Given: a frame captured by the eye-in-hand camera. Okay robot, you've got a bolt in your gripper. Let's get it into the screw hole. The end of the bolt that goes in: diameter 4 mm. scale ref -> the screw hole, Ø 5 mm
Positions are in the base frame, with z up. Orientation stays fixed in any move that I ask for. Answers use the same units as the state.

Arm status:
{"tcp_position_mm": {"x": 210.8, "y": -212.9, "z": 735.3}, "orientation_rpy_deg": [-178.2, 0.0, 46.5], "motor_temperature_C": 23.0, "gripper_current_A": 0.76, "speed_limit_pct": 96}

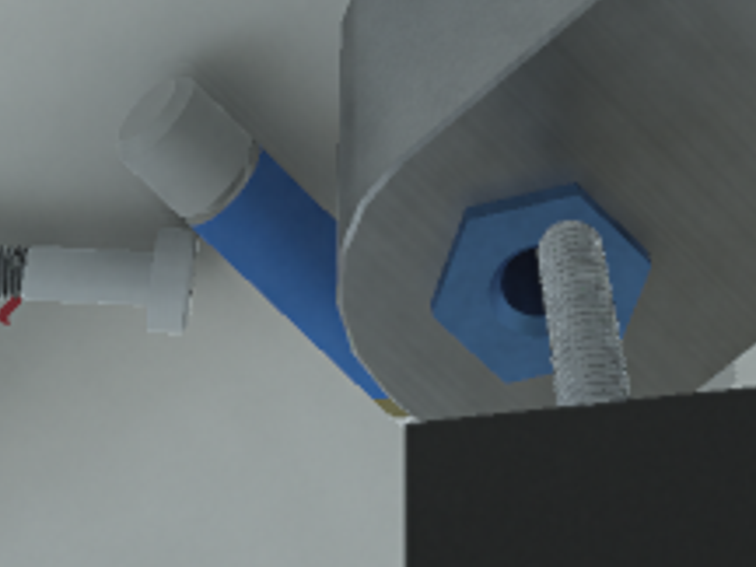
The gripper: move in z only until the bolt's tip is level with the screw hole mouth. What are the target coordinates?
{"x": 210.8, "y": -212.9, "z": 731.9}
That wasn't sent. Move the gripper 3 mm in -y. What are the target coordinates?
{"x": 210.8, "y": -215.9, "z": 735.3}
